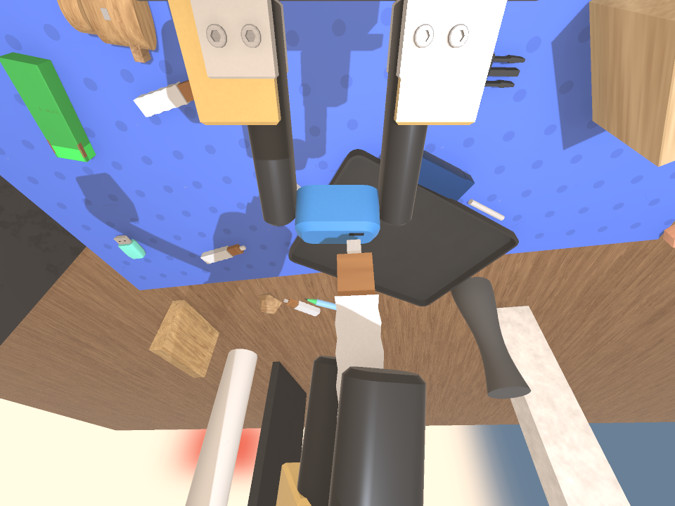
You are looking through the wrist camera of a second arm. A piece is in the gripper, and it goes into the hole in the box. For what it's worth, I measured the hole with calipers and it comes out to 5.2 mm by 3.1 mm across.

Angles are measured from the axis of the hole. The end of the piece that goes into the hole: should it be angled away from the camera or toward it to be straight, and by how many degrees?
Toward the camera, 9.3°
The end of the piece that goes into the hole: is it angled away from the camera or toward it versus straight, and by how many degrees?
Away from the camera, 9.3°
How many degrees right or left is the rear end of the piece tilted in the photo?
1.9° right.
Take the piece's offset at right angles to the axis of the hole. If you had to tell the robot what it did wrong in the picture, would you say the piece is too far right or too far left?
I'd say it's too far left.
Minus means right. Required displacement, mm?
-1.0 mm
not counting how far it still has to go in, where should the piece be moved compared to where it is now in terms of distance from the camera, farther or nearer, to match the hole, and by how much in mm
farther, 3.2 mm
